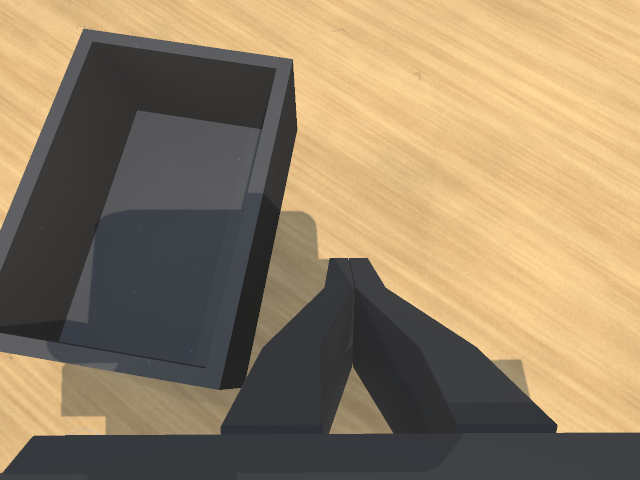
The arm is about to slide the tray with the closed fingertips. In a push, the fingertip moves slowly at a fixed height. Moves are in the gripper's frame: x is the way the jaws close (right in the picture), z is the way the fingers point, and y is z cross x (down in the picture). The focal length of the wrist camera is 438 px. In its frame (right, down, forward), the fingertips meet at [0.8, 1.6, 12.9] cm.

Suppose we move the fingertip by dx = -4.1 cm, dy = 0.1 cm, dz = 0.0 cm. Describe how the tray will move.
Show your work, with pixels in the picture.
The push goes from [347, 293] to [208, 296].
In the picture, it goes mostly left.
The center of mass is at [169, 216].
The push's line passes below the center of mass.
Pushing left, below the center of mass, turns it clockwise.
Answer: It slides, and turns clockwise by about 20° (seen from above).
